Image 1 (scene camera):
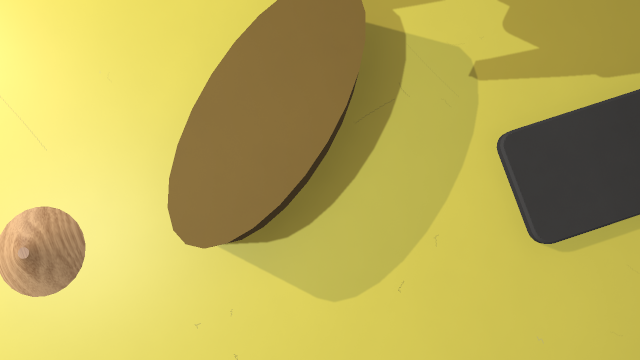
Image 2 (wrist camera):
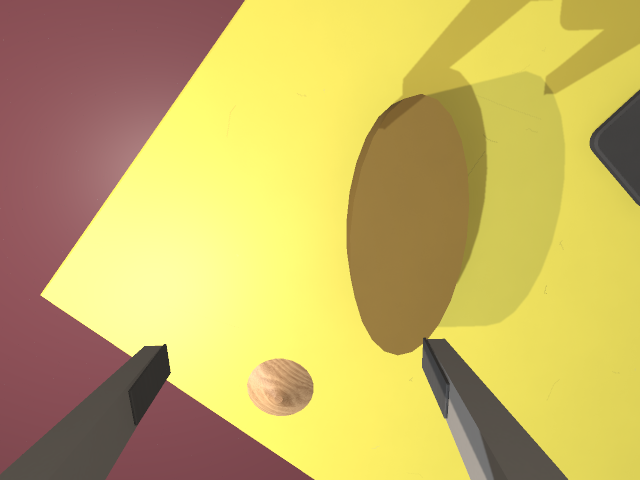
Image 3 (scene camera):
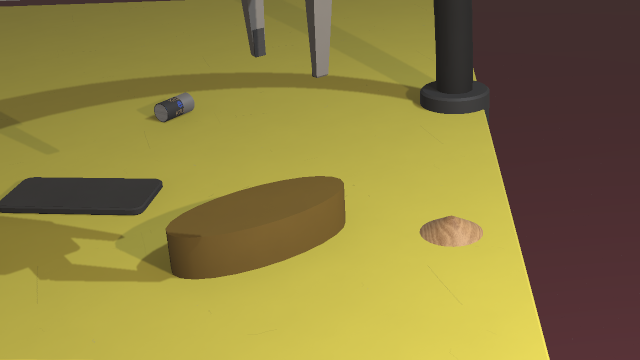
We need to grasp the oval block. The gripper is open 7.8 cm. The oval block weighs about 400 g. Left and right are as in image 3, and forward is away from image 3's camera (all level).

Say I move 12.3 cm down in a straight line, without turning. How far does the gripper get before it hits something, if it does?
All the way
